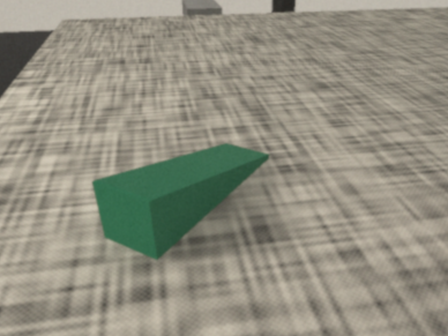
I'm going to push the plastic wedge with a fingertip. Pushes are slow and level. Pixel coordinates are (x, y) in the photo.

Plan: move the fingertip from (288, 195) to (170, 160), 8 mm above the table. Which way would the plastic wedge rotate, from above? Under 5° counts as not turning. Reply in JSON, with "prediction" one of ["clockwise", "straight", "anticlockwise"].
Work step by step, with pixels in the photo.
In the photo, it goes mostly left.
The center of mass is at (181, 188). Projected to the push's height, it's at (181, 193).
The push's line passes above the center of mass.
Pushing left, above the center of mass, turns it counterclockwise.
Answer: {"prediction": "anticlockwise"}
